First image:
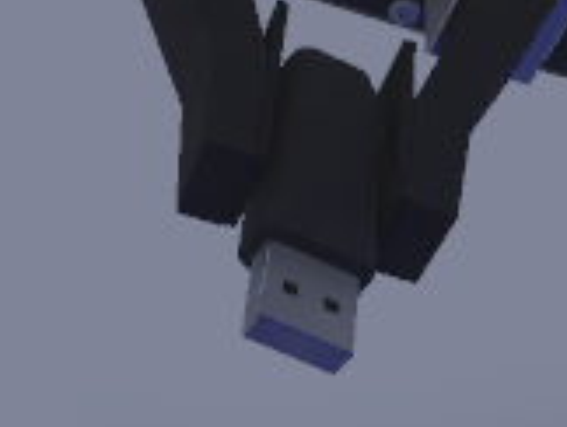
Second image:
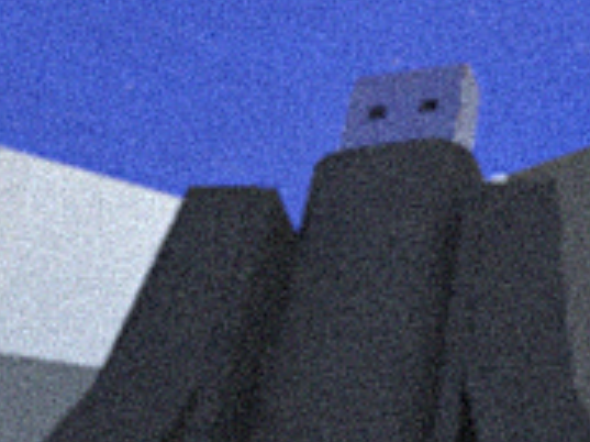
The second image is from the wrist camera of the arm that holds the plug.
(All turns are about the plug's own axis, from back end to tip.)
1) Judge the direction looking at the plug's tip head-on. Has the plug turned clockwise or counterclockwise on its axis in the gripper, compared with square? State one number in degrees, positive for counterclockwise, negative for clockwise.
-10
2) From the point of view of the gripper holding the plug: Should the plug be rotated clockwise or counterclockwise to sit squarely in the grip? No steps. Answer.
clockwise
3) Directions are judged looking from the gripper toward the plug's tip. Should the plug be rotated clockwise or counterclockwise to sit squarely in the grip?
clockwise
